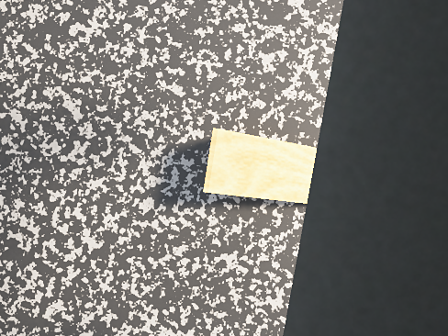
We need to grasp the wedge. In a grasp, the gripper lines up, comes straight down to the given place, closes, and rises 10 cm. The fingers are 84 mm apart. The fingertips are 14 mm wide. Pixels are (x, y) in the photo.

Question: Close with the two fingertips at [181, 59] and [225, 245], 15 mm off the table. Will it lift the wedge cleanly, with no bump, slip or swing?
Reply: No
